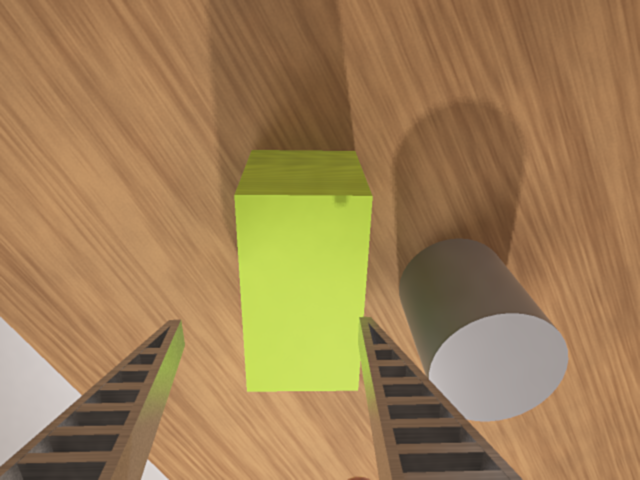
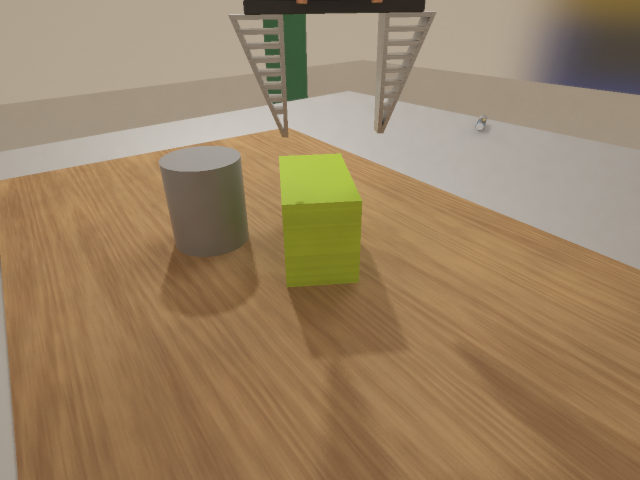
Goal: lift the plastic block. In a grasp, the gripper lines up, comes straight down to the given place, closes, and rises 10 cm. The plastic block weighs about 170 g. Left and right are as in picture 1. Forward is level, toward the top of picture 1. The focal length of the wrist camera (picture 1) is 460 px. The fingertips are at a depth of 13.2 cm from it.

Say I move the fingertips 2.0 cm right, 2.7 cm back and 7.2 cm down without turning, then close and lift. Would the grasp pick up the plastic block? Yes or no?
No

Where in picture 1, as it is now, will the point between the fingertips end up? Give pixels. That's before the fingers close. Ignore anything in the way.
(328, 281)

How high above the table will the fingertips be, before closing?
1.0 cm

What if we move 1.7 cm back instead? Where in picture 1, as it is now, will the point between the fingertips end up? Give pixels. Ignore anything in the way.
(274, 377)

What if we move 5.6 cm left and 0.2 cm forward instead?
(69, 330)

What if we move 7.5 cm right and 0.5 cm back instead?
(526, 339)

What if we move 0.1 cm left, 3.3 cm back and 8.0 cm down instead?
(281, 284)
